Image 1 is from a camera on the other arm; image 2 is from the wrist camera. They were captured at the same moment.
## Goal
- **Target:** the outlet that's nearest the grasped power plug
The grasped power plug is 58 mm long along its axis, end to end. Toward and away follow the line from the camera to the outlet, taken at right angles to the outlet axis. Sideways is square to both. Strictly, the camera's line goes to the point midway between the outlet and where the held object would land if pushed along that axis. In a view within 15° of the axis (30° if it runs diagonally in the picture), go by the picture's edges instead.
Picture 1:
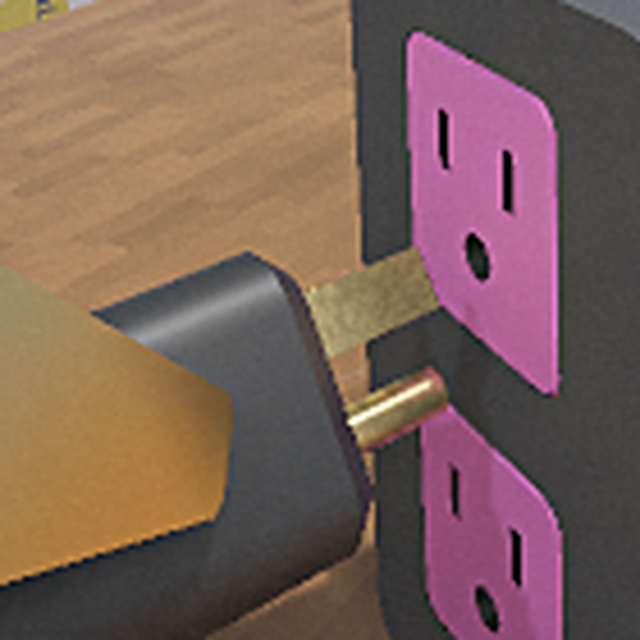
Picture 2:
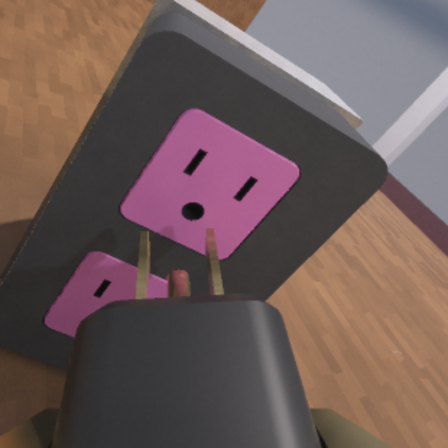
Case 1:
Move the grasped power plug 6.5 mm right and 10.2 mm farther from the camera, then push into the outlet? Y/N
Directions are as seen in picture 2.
No. That move goes the wrong way. Swing the grasped power plug's back end 3 degrees left and 5 degrees closer to the camera, pivoting on its tip. Roll it 32 degrees clockwise, as seen from its back end. Shift the grasped power plug 6.5 mm right and 10.2 mm closer to the camera. Then push it straight in.
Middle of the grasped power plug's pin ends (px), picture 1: [417, 332]
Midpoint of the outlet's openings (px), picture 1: [476, 205]
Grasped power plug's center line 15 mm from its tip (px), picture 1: [291, 392]
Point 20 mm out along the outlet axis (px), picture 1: [299, 258]
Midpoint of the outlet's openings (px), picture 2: [207, 193]
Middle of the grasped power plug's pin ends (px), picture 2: [177, 256]
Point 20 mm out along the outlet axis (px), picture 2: [213, 270]
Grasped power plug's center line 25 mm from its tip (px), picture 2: [183, 407]
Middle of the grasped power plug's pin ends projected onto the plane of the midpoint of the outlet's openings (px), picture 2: [178, 230]
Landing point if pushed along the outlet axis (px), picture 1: [479, 311]

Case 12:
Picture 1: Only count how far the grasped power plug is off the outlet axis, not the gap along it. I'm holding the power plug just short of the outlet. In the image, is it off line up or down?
down

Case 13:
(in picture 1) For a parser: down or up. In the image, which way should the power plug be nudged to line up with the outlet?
up
